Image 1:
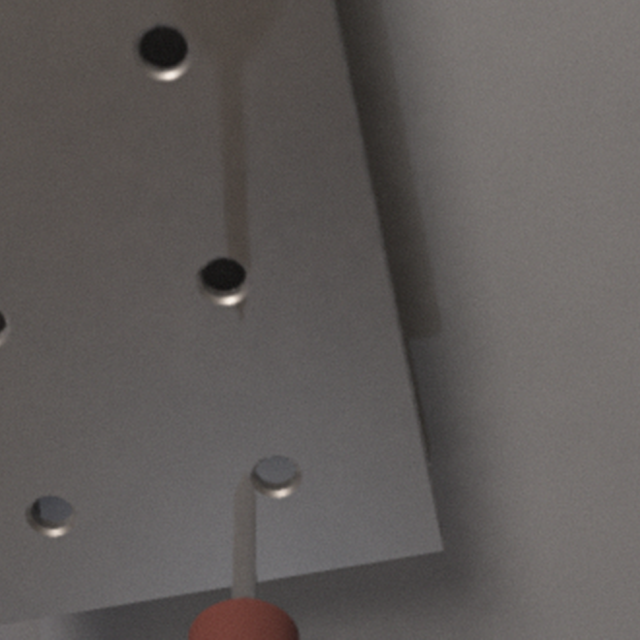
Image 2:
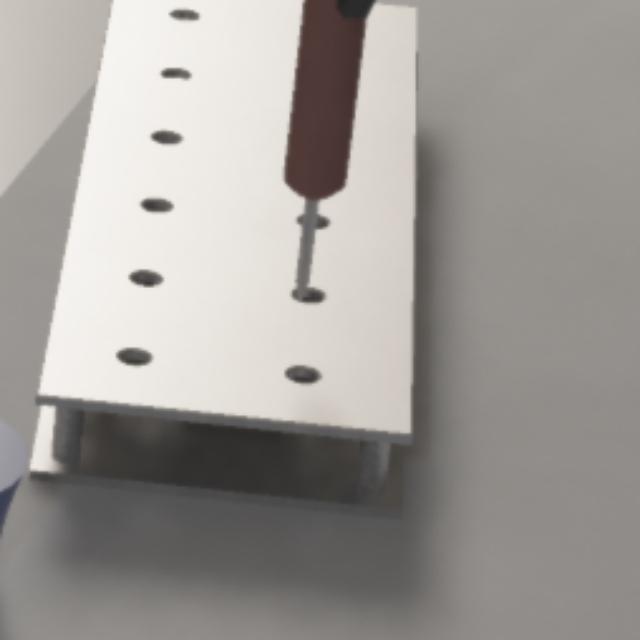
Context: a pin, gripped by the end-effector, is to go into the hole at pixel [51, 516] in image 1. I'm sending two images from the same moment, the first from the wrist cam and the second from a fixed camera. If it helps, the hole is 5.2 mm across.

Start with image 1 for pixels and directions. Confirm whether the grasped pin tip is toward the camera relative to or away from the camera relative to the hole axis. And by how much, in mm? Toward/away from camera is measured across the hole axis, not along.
toward, 17.5 mm
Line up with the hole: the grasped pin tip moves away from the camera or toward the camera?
away
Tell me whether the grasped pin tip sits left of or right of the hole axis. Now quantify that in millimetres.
right, 21.9 mm
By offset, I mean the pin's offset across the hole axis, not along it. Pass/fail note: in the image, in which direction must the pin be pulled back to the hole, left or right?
Left
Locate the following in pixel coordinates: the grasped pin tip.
(245, 473)
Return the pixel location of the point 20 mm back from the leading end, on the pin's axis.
(244, 618)
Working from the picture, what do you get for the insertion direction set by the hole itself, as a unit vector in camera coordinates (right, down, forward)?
[0.00, -0.37, 0.93]
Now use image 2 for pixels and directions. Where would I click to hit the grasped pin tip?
(300, 300)
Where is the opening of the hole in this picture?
(134, 356)
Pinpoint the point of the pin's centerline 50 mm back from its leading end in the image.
(333, 28)
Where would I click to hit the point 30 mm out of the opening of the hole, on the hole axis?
(149, 197)
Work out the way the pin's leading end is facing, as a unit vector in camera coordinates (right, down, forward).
[-0.05, 0.86, 0.51]
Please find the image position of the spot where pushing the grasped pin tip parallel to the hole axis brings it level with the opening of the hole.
(294, 347)
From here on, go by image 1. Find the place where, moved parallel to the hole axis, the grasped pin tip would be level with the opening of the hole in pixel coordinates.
(245, 419)
